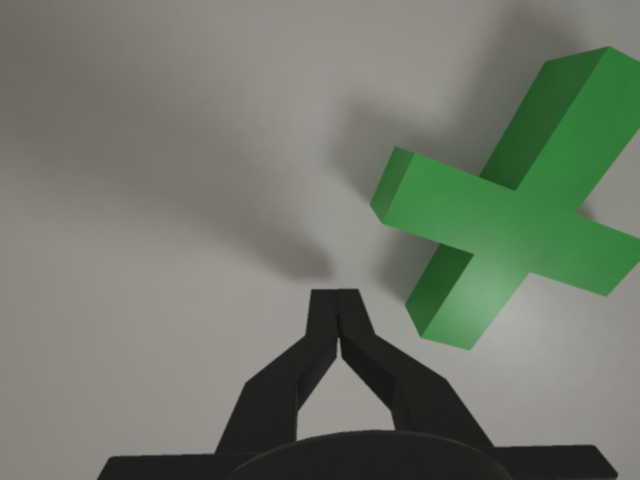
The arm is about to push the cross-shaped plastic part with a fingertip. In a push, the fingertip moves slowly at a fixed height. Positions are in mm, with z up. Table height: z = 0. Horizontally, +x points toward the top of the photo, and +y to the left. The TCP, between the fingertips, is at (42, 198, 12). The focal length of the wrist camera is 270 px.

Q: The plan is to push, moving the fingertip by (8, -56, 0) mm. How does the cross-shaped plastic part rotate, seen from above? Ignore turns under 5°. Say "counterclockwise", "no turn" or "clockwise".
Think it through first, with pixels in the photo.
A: The push goes from (334, 300) to (463, 283).
In the photo, it goes mostly right.
The center of mass is at (503, 223).
The push's line passes below the center of mass.
Pushing right, below the center of mass, turns it counterclockwise.
Answer: counterclockwise
